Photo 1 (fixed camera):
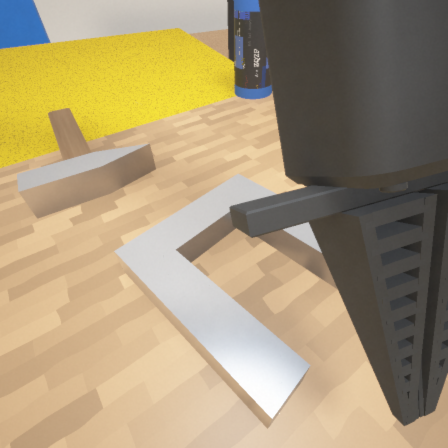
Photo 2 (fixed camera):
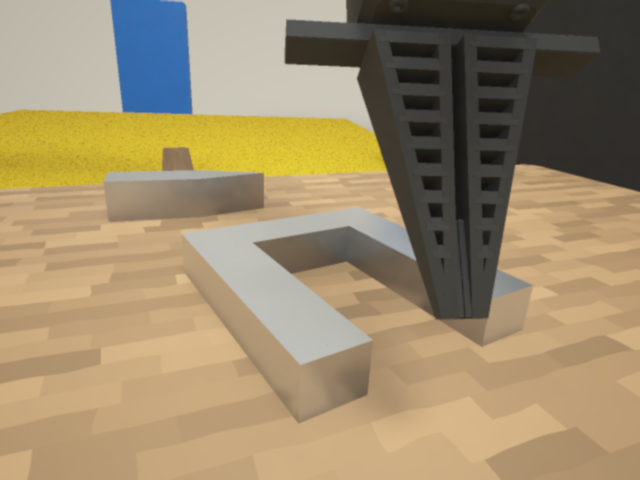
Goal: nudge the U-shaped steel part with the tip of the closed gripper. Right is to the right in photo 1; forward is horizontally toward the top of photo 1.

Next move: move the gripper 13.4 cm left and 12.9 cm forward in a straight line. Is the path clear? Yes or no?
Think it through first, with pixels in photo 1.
Path of the gripper's tip: (413, 412) to (121, 188)
Height above the table: 5.0 cm to 5.0 cm
Nothing is in the way.
Answer: Yes
